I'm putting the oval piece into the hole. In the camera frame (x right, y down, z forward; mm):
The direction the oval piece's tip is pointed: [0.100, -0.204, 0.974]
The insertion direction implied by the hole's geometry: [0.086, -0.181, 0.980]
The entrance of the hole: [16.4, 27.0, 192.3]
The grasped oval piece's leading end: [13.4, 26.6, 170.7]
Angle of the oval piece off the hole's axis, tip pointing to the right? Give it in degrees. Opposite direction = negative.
1

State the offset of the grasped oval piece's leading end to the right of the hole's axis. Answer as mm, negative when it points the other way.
-1

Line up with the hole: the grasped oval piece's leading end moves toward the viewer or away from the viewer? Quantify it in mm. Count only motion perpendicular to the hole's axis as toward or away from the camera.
4 mm away

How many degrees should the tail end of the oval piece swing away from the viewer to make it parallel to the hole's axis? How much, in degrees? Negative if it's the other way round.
-1
